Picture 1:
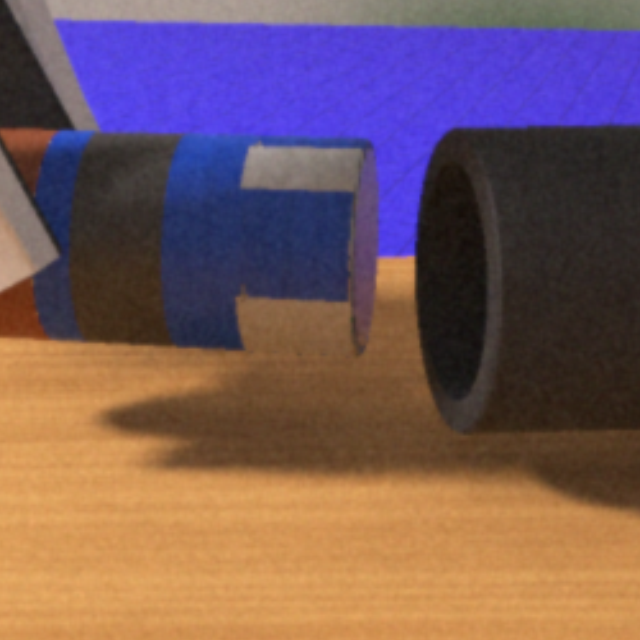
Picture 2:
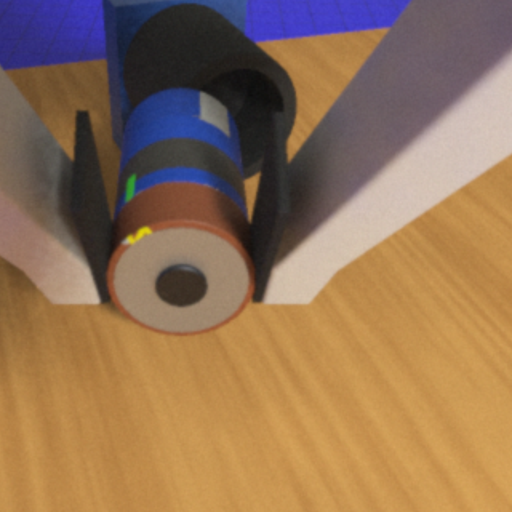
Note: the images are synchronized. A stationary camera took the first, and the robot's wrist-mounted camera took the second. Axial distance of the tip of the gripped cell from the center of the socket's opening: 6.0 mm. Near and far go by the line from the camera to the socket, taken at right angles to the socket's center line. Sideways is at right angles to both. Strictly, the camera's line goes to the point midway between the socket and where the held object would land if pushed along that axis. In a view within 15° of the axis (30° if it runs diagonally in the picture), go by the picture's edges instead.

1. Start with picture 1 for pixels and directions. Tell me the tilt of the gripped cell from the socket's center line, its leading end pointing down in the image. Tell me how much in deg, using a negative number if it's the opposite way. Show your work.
Leading end at (367, 247)
30 mm back along its center line: (120, 238)
If it were straight, that would be at (115, 253)
The difference has a component of 15.9 px up in the image
At about 8.35 px/mm, that's 15.9 / 8.35 = 1.9 mm
Its rear end leans asin(1.9 / 30) = 4° that way, so its leading end points down in the image
Final answer: 4
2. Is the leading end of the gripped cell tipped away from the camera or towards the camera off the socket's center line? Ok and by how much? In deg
Towards, 20°
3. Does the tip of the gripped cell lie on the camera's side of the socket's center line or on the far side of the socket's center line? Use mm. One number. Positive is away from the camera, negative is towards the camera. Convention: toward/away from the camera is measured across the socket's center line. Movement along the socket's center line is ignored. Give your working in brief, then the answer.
Picture 1: leading end at (367, 247), socket at (452, 281)
Picture 2: leading end at (181, 142), socket at (234, 123)
Let g be the gap along the axis, d the offset away from picture 1's camera, and s the offset downward in picture 1
s ≈ -4.0 mm
In picture 1 it looks 9.8 mm out along the axis: 0.96 g + 0.27 d = 9.8
In picture 2 it looks -11.4 mm across the axis (right is positive): -0.88 d - 0.48 s = -11.4
Solving: g = 6.0 mm, d = 15.1 mm
Final answer: 15.1
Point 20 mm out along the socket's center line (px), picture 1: (275, 285)
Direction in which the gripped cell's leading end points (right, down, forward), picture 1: [0.96, 0.04, -0.27]
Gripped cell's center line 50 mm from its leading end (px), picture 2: (181, 283)
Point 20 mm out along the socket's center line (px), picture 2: (270, 163)
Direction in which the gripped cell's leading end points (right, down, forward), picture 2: [-0.03, -0.68, 0.74]
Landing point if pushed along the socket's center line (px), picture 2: (172, 130)
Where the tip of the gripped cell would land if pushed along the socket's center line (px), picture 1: (416, 246)
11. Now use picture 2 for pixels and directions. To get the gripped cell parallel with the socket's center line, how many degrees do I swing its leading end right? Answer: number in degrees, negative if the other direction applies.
-16
